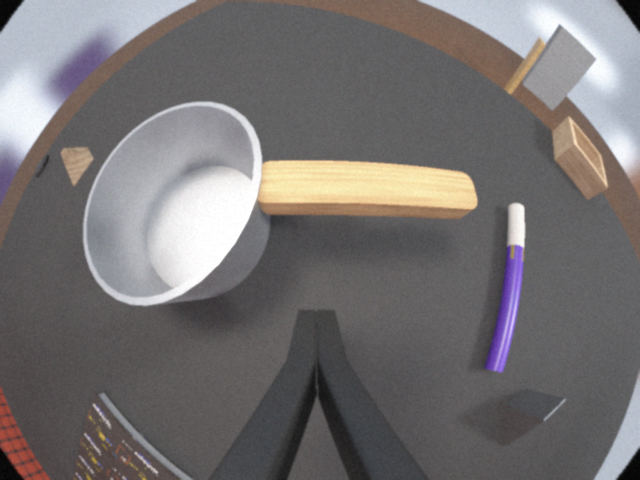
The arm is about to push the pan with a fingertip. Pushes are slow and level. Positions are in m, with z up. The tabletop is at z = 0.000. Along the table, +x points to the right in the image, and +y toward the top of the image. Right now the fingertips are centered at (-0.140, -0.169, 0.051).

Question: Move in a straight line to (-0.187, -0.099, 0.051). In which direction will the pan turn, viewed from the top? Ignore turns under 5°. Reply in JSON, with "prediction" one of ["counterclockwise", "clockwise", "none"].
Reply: {"prediction": "counterclockwise"}

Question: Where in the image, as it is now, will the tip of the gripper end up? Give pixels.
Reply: (226, 183)

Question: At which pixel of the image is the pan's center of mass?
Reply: (194, 212)

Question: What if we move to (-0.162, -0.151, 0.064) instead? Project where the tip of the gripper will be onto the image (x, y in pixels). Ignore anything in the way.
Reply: (257, 287)

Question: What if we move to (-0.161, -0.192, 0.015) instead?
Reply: (279, 362)

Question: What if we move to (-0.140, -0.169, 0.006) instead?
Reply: (316, 324)

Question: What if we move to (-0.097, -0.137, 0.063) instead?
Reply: (419, 252)

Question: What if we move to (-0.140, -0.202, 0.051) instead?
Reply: (316, 402)

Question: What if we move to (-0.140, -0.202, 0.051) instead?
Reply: (316, 402)

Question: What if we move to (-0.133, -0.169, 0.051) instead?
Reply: (331, 331)
